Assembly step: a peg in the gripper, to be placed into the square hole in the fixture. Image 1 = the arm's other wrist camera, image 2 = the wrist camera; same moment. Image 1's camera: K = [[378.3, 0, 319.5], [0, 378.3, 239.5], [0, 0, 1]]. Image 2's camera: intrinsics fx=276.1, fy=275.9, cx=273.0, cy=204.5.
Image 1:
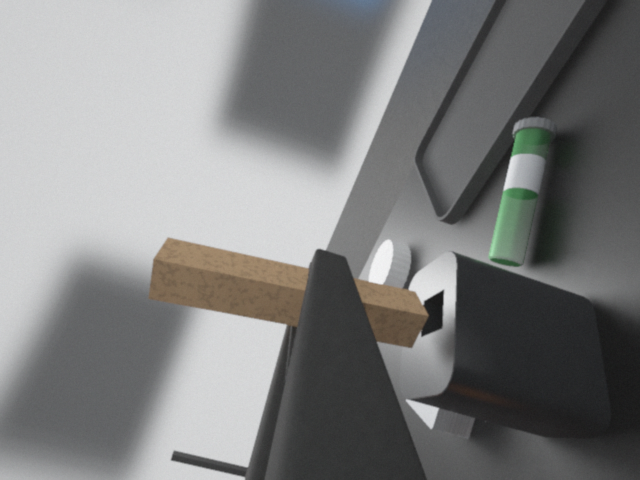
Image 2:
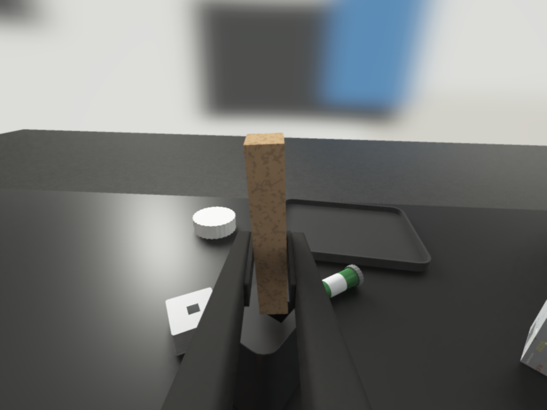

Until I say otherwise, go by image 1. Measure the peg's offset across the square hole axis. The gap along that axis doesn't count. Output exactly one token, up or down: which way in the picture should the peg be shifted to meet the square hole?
up
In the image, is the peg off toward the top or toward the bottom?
Bottom
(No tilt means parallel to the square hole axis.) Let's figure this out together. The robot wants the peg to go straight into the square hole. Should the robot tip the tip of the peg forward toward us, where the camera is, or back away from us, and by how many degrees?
Forward toward us, 2 degrees.
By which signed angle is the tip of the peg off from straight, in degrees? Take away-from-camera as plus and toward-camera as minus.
+2°
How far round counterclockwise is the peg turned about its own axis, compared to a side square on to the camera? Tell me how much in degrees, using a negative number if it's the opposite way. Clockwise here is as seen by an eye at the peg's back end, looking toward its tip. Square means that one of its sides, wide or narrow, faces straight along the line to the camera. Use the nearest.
-34
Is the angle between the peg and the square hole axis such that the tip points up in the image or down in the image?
up
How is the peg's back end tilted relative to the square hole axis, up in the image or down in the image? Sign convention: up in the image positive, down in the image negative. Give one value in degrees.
-5
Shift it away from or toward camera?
Away
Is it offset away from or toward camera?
Toward
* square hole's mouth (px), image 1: [432, 313]
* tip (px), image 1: [413, 319]
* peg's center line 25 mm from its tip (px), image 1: [351, 306]
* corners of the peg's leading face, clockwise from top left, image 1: [415, 291], [428, 316], [411, 348], [401, 322]
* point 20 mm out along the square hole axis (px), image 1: [384, 298]
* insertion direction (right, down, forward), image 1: [0.94, 0.31, 0.14]
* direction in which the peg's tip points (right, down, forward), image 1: [0.96, 0.22, 0.19]
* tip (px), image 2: [273, 302]
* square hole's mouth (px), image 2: [278, 307]
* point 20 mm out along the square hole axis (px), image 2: [279, 280]
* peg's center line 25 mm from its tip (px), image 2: [271, 269]
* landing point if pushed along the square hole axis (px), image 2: [273, 312]
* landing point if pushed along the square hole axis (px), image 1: [431, 324]
